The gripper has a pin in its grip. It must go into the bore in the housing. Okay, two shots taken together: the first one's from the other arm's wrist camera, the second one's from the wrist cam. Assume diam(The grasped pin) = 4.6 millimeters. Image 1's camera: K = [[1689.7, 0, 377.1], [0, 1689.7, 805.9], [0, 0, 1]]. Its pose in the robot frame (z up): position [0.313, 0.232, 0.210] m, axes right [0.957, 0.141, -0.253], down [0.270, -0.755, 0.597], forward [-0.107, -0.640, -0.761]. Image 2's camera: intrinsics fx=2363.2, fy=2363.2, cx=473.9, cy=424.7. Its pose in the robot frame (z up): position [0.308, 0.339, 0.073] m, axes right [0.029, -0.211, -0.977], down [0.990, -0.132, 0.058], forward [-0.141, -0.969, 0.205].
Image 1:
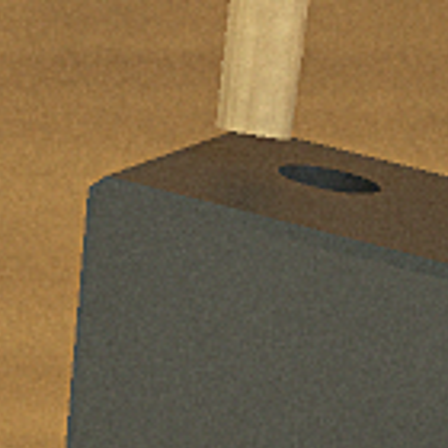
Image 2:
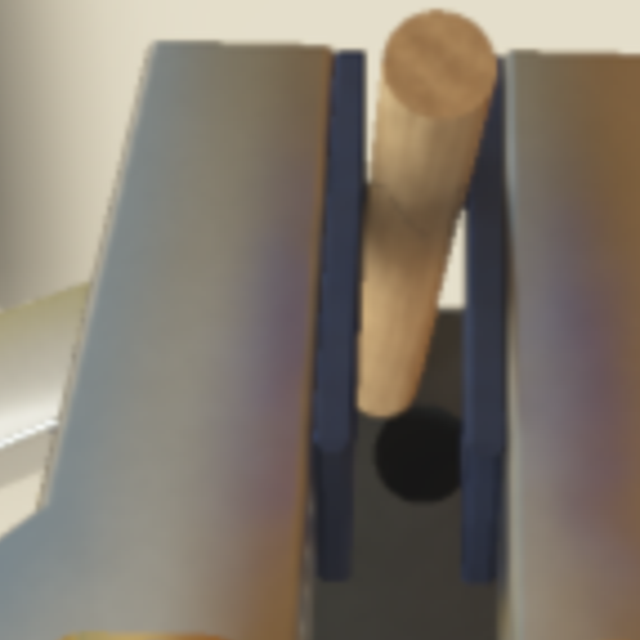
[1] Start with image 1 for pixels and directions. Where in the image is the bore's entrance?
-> (329,179)

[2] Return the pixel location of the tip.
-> (253,133)

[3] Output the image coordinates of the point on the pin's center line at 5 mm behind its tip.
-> (264,44)

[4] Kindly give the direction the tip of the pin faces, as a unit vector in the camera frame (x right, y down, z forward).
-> [-0.15, 0.91, 0.39]

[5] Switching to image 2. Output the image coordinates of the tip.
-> (382,380)

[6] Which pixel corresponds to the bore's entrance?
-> (423,454)

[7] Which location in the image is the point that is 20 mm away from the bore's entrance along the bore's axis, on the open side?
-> (395,408)

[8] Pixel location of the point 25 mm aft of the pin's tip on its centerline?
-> (400,278)

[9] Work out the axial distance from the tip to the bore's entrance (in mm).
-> 2.0 mm

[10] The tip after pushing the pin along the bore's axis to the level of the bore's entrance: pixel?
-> (385,385)

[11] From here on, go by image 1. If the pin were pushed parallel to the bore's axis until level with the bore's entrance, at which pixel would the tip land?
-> (248,168)

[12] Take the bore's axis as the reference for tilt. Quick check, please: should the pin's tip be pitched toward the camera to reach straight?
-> No

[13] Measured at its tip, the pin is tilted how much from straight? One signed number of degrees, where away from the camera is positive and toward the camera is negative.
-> -8°

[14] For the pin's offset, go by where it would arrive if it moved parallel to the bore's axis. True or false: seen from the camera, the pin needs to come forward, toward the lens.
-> False

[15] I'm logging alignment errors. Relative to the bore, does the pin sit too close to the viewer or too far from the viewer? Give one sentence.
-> It sits too close to the viewer.

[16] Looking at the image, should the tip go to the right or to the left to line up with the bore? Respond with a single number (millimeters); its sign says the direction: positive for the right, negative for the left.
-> 5.0

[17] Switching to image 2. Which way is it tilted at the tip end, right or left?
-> left

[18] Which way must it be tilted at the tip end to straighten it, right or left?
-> right
